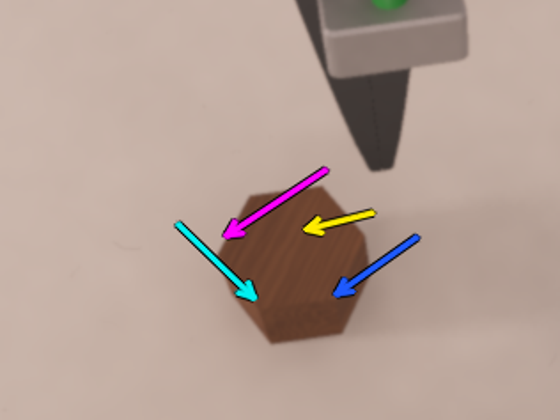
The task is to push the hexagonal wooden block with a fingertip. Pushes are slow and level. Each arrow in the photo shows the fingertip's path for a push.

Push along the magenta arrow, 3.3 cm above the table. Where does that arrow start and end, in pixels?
From [325, 170] to [226, 235]

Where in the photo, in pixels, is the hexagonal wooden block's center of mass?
[296, 265]

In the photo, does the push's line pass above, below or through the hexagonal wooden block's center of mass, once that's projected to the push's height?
Above it

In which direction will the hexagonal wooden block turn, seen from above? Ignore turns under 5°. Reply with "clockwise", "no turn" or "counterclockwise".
counterclockwise
